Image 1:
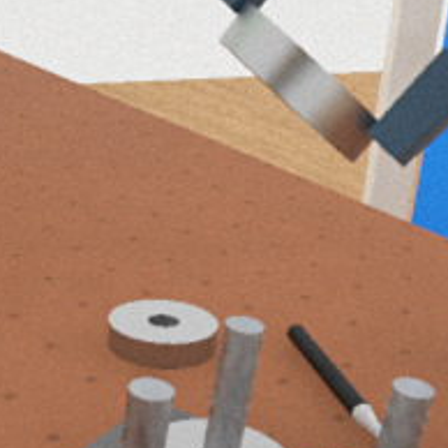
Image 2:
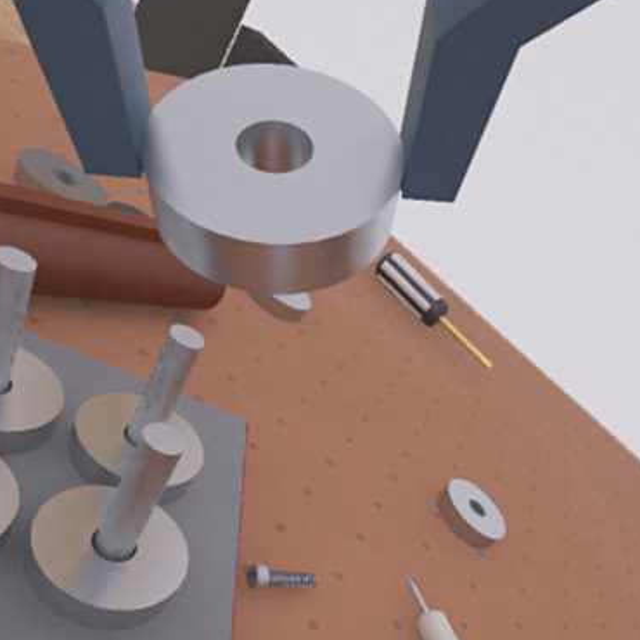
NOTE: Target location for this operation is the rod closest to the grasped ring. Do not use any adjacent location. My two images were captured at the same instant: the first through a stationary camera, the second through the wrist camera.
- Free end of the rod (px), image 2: [164, 438]
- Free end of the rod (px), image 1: [245, 324]
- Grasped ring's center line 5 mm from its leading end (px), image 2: [274, 174]
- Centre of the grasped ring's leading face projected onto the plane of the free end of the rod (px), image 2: [165, 434]
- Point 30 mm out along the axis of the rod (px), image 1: [269, 198]
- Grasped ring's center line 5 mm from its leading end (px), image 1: [302, 82]
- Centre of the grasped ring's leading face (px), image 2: [274, 203]
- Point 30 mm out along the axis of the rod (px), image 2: [222, 318]
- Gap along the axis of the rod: 51 mm
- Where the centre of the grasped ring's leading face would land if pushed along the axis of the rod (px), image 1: [243, 326]

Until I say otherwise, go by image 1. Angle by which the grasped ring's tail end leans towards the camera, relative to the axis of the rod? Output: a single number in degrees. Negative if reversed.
-12

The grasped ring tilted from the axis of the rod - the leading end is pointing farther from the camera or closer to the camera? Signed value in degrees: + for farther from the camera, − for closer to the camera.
-12
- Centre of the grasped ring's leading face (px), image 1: [285, 102]

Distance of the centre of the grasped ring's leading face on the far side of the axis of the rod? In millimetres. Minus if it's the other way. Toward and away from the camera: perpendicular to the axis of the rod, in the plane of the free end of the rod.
-1

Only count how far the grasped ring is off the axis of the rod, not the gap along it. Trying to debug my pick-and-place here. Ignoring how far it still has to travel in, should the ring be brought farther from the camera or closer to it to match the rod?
Farther
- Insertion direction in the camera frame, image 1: [-0.15, 0.87, 0.47]

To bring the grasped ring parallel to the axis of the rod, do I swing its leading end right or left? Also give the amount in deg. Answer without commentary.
31 degrees right

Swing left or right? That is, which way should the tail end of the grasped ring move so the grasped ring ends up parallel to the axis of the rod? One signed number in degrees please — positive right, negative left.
-31
